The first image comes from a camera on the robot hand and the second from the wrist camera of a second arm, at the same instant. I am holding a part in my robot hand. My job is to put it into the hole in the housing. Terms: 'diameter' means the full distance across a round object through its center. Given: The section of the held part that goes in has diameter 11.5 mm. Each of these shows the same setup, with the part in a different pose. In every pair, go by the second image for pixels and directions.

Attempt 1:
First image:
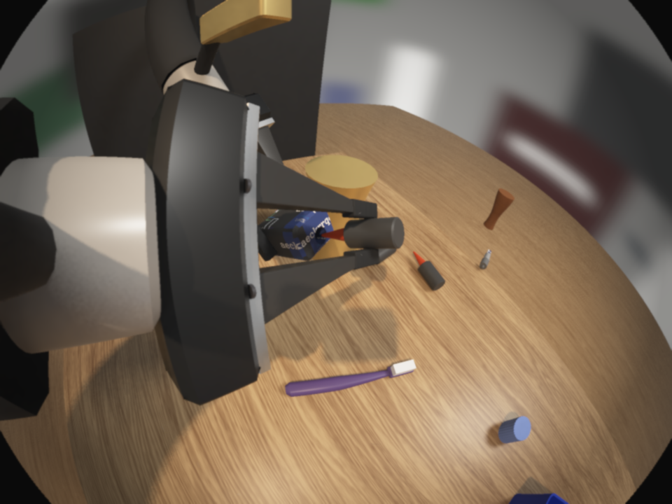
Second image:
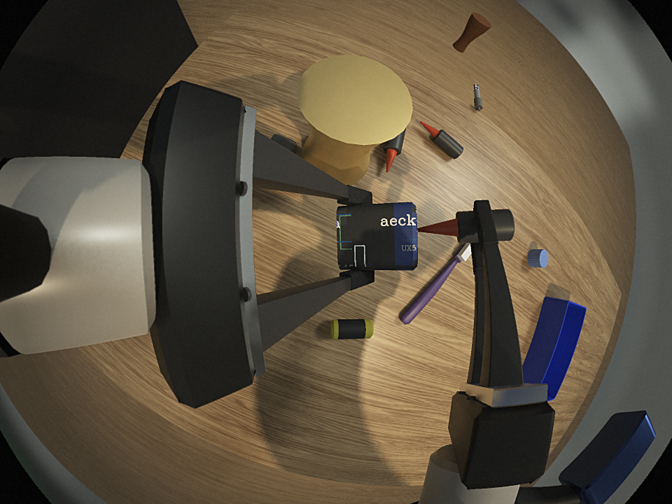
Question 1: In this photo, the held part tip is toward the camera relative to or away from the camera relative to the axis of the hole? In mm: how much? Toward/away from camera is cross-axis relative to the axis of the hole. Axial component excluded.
away, 0.8 mm

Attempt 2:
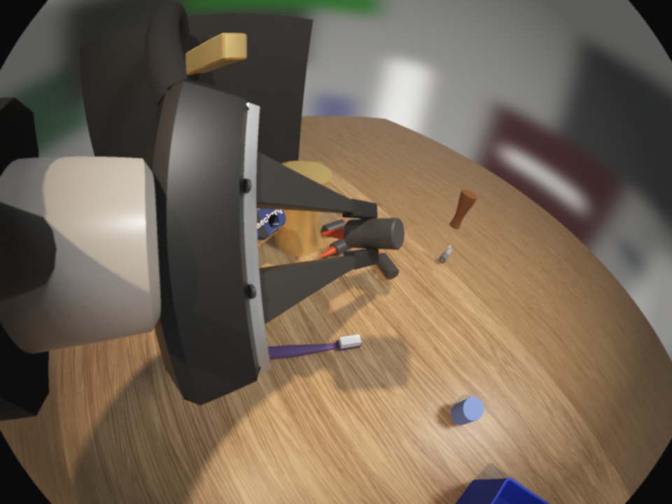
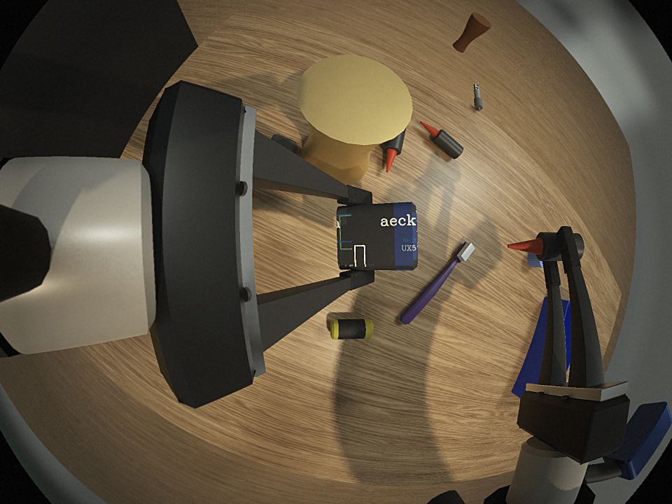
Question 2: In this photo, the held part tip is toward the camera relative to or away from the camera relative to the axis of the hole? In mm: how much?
away, 7.7 mm

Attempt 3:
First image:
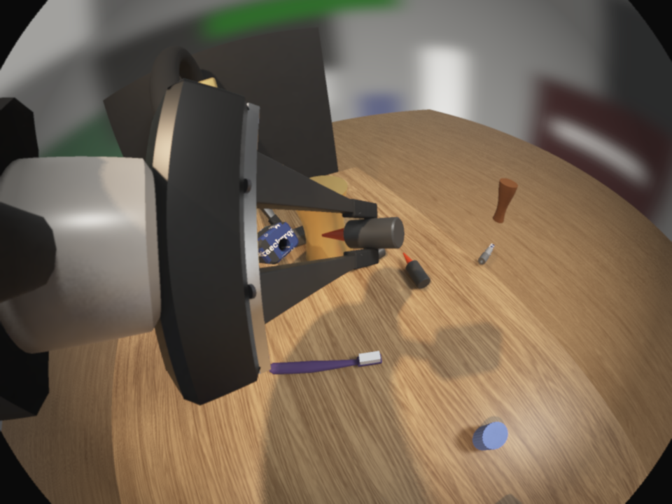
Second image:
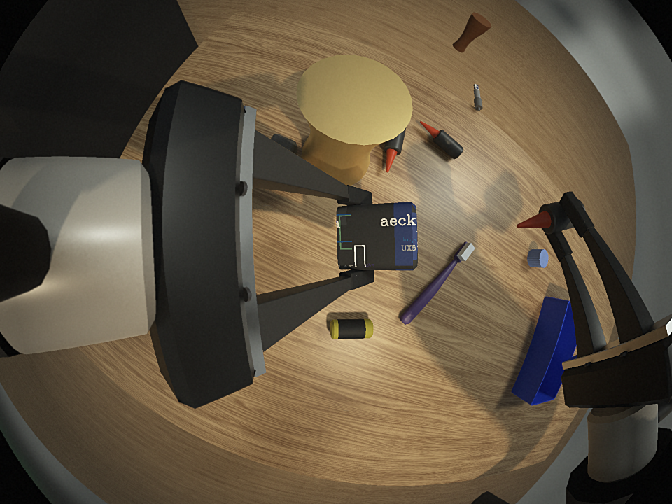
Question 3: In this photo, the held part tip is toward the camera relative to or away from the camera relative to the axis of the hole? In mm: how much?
toward, 4.3 mm
